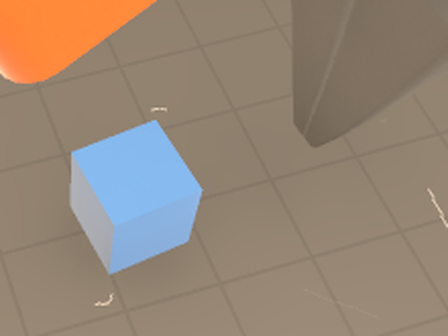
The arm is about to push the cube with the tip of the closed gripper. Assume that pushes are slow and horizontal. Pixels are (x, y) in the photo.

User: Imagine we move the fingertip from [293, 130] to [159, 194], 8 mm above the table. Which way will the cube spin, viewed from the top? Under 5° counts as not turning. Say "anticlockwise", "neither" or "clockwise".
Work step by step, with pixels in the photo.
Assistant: In the photo, it goes mostly left.
The center of mass is at [132, 198]. Projected to the push's height, it's at [130, 208].
The push's line passes through the center of mass.
Pushing left, through the center of mass, slides it with almost no turn.
Answer: neither
